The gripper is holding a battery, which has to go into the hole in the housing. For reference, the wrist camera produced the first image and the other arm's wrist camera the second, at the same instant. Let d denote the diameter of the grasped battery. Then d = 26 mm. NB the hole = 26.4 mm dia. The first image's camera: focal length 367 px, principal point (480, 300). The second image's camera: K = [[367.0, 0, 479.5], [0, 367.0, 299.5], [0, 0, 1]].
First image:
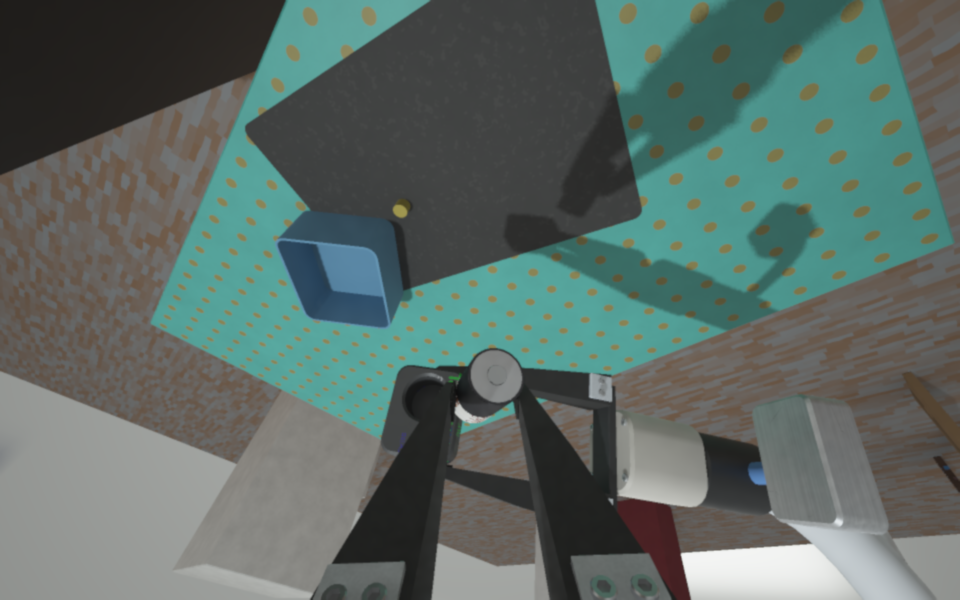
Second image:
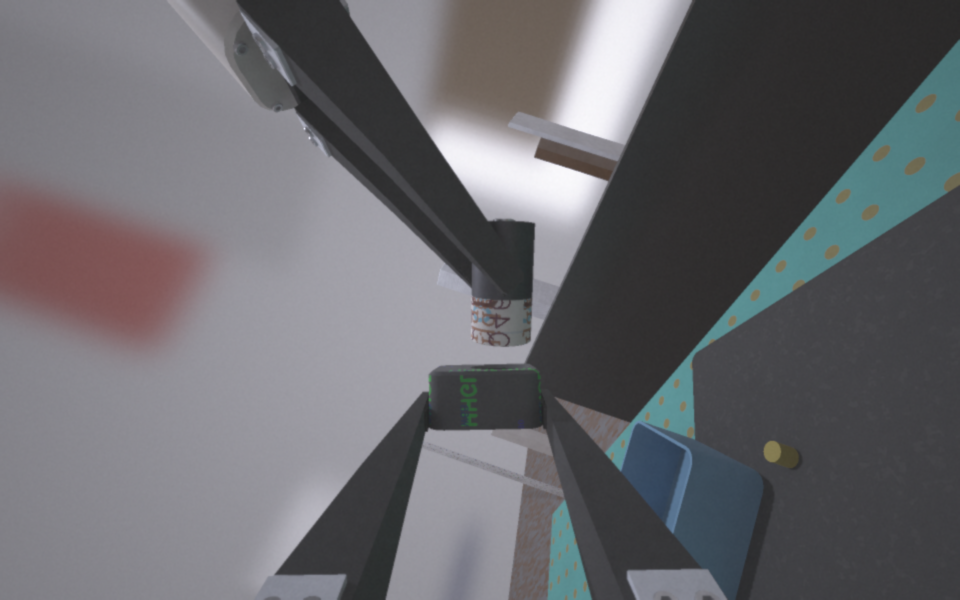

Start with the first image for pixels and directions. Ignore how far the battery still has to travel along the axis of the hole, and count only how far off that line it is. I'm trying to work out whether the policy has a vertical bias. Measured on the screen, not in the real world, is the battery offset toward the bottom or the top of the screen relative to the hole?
Bottom
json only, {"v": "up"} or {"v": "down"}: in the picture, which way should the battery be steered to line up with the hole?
{"v": "up"}
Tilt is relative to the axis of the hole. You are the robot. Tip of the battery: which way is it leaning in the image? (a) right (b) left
b
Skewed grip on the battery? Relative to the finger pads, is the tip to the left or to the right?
Left
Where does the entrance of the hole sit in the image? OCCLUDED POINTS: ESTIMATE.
(426, 397)
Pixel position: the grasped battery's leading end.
(473, 399)
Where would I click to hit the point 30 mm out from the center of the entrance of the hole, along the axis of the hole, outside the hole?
(417, 385)
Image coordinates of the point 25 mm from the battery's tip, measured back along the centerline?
(483, 388)
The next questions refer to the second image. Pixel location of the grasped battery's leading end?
(500, 339)
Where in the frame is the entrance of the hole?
(499, 366)
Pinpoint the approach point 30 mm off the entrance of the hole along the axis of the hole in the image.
(497, 308)
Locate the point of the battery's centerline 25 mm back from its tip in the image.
(502, 282)
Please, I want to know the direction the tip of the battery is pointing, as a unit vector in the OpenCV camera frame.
[-0.02, 0.99, 0.15]
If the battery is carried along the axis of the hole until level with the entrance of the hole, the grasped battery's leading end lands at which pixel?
(501, 372)
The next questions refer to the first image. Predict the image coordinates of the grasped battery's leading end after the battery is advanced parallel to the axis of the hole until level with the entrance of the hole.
(474, 404)
